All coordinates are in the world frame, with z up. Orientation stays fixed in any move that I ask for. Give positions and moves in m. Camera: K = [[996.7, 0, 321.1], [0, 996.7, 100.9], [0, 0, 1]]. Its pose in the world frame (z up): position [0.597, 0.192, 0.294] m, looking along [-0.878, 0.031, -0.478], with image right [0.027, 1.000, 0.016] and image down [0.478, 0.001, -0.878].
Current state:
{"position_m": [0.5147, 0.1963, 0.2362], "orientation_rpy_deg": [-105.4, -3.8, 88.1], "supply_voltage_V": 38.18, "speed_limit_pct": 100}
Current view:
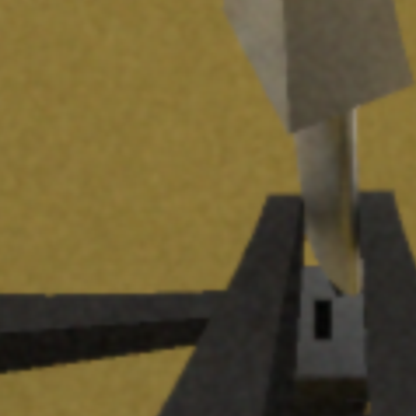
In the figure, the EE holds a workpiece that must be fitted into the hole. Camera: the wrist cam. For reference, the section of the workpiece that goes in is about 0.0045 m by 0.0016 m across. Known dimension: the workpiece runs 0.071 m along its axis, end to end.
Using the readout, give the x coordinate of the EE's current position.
0.5147 m
